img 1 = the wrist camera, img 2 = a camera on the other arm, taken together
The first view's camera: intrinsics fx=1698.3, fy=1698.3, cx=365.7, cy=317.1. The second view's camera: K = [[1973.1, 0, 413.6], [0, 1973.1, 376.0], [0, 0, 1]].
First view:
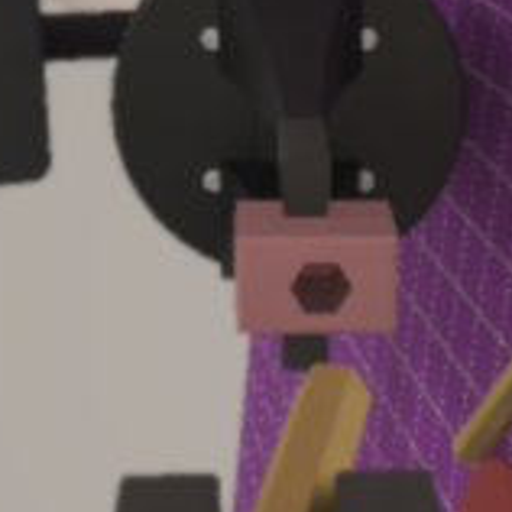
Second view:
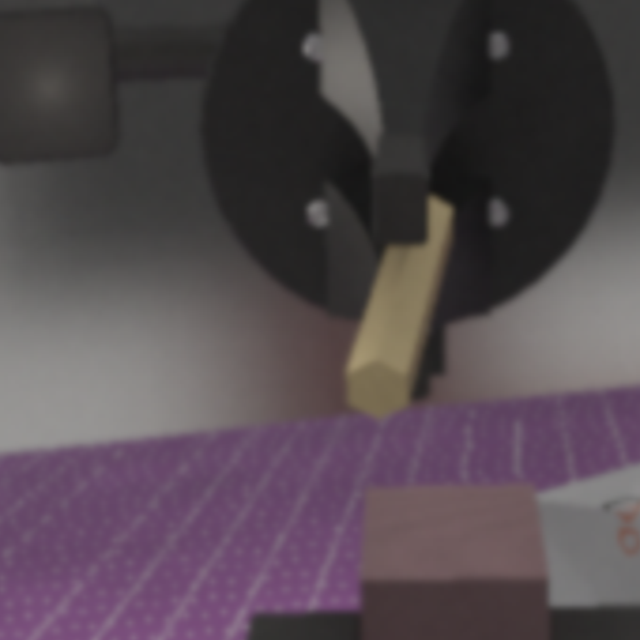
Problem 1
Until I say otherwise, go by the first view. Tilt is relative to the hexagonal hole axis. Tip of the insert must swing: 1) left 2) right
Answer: 1

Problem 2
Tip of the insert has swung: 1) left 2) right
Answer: 2

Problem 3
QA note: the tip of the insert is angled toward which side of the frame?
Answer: Right

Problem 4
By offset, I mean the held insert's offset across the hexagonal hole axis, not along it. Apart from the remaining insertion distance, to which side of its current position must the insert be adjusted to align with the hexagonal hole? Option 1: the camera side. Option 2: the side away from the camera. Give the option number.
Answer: 2

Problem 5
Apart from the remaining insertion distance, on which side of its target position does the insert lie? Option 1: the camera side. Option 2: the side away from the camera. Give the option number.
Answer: 1

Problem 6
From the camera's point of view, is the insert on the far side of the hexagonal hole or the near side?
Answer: The near side

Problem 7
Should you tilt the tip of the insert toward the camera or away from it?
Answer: away
